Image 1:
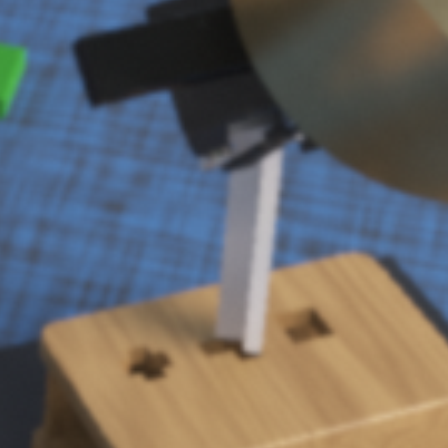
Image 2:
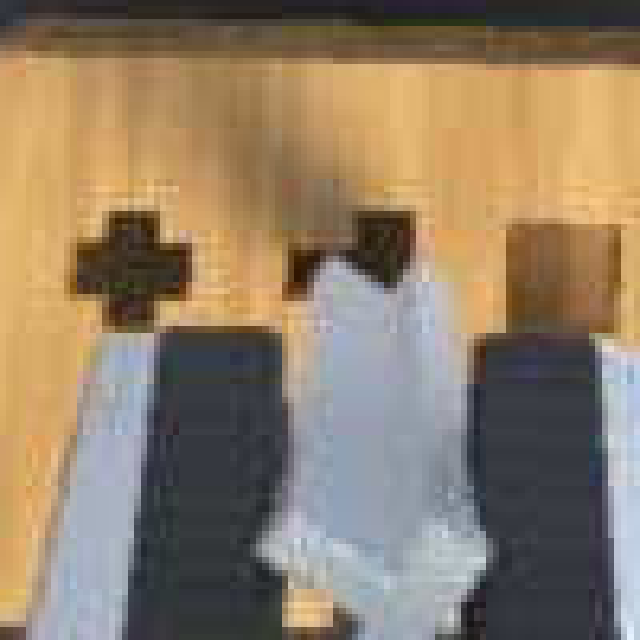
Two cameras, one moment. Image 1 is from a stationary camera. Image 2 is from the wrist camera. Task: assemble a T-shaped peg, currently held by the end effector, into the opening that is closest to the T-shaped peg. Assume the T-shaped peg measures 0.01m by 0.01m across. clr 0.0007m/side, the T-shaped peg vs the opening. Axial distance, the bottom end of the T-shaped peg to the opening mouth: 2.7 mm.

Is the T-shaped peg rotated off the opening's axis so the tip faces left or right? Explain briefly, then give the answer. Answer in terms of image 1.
Tip at [238, 336]
30 mm back along its center line: [249, 228]
If it were straight, that would be at [255, 230]
The difference has a component of 5.7 px left
At about 4.8 px/mm, that's 5.7 / 4.8 = 1.2 mm
Its rear end leans asin(1.2 / 30) = 2° that way, so its tip points right
Answer: Right
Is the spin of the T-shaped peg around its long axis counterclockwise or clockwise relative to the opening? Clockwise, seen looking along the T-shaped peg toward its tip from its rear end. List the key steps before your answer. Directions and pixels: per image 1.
Across its tip, its midline runs from [215, 334] to [261, 339]
Matched to the opening, that would run from [218, 342] to [258, 331]
So it's rolled about 31° clockwise
Answer: Clockwise
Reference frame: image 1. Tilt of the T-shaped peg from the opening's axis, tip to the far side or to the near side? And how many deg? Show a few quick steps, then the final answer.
If it were straight, the T-shaped peg would be seen about 50° from end-on
It's seen about 50° from end-on
Its rear end leans 50 - 50 = 0°
Answer: 0°
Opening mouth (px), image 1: [225, 343]
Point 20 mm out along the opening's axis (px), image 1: [236, 274]
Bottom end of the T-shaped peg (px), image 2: [369, 298]
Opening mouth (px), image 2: [346, 274]
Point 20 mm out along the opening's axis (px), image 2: [349, 324]
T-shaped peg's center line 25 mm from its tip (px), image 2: [366, 357]
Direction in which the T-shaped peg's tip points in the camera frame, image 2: [0.00, 0.01, 1.00]
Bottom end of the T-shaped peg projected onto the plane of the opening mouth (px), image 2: [368, 291]
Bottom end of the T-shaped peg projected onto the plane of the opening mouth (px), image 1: [237, 346]
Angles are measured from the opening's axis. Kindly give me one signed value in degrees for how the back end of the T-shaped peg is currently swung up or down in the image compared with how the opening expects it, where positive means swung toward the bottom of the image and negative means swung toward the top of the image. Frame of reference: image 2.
-2°
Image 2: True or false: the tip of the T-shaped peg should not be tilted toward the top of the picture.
False
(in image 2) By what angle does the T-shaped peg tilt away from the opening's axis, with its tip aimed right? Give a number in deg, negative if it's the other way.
2
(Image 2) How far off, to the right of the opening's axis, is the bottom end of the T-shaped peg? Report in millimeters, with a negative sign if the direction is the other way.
2.0
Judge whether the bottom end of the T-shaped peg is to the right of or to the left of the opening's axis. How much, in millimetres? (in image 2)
2.0 mm right
